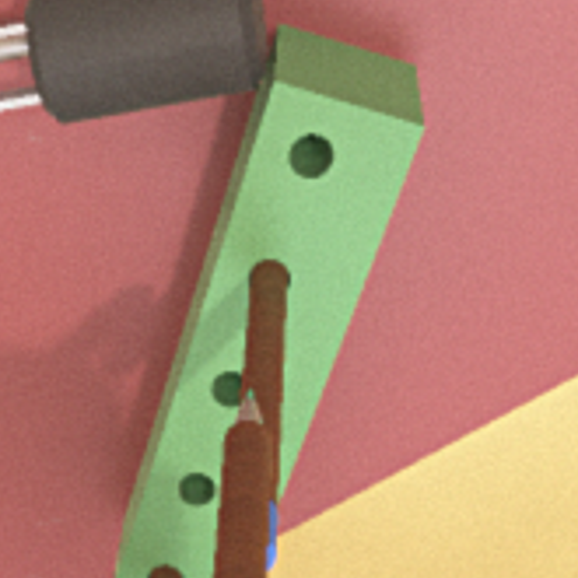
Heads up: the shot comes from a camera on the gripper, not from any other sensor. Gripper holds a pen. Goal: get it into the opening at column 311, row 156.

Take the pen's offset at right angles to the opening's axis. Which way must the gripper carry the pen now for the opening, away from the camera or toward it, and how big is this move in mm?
Toward the camera, 16.3 mm.

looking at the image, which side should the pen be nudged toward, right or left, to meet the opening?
right

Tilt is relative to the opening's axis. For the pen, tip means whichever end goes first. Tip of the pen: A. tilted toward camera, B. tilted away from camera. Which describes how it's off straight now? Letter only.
B
